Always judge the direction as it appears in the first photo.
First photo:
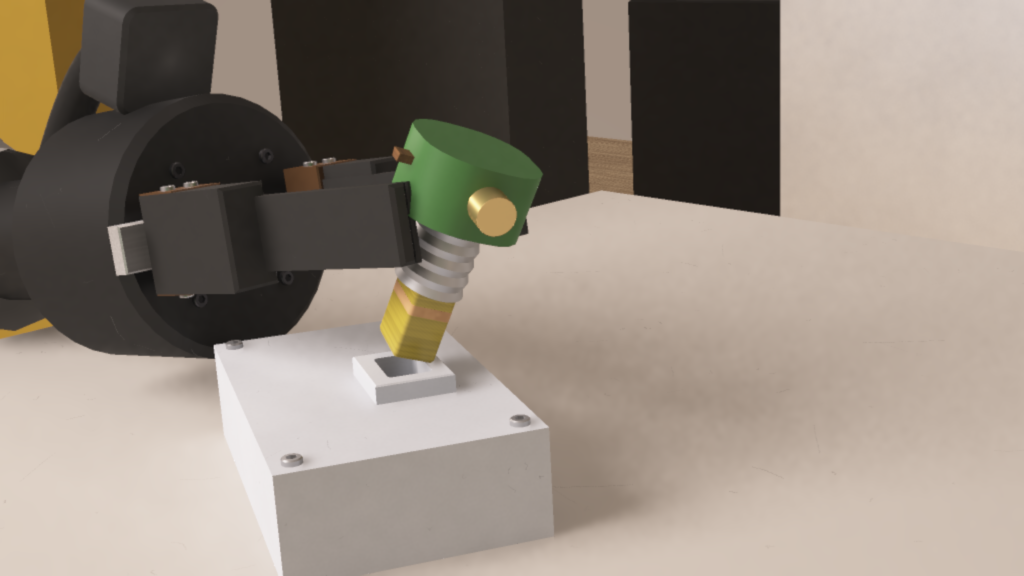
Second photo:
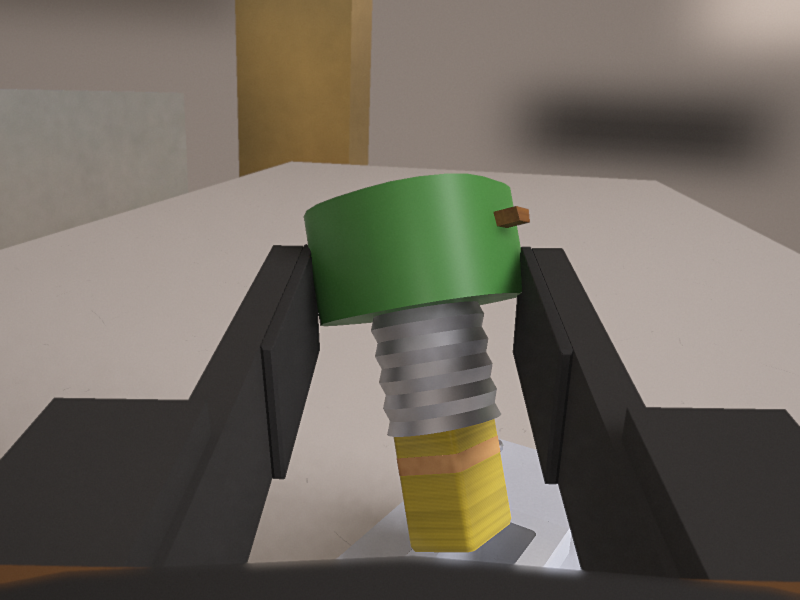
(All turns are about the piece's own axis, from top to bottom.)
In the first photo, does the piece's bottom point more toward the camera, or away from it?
Away

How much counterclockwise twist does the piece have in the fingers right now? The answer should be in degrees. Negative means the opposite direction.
-30

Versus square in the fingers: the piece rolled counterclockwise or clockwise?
Clockwise
